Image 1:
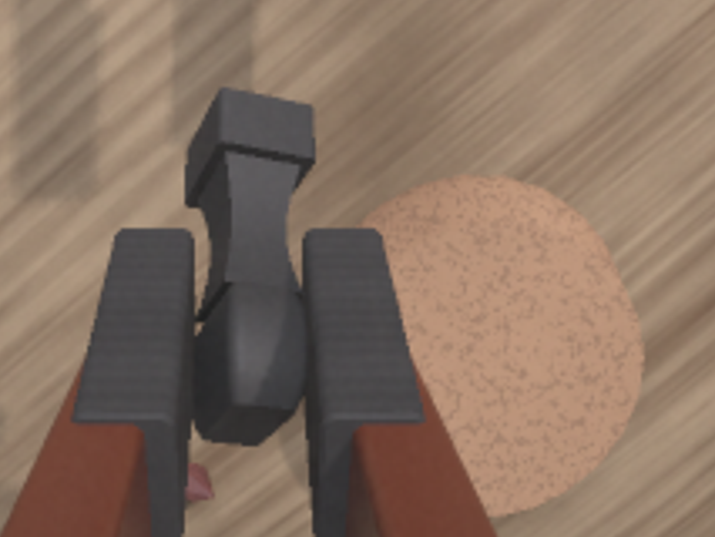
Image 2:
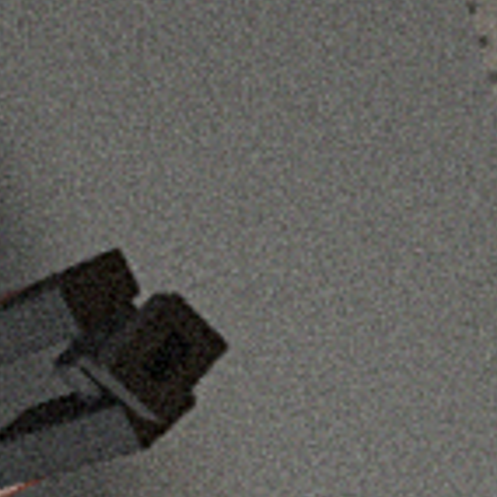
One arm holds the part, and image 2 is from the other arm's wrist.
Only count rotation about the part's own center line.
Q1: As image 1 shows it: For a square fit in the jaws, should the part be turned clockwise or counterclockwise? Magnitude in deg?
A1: Counterclockwise, 18.8°

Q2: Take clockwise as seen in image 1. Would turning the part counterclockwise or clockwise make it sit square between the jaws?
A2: Counterclockwise
